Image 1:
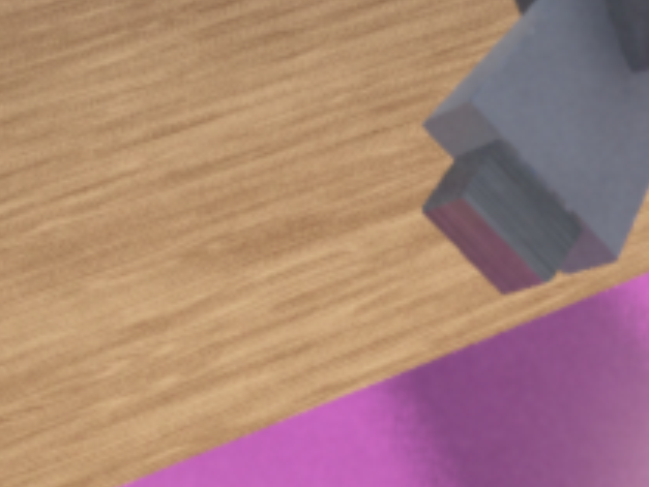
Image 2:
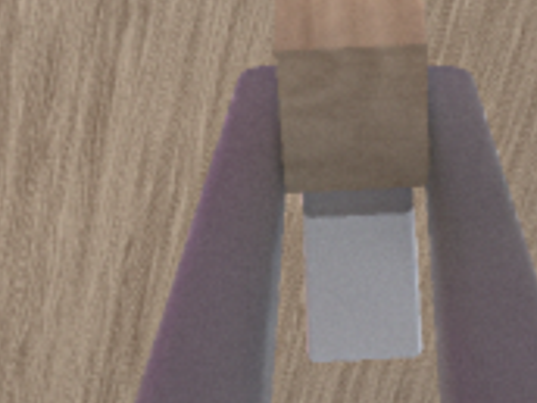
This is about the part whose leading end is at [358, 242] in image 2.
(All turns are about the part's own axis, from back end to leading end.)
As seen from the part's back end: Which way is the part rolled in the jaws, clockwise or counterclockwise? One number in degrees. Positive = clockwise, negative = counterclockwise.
-3

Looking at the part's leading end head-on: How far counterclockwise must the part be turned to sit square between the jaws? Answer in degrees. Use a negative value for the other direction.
3
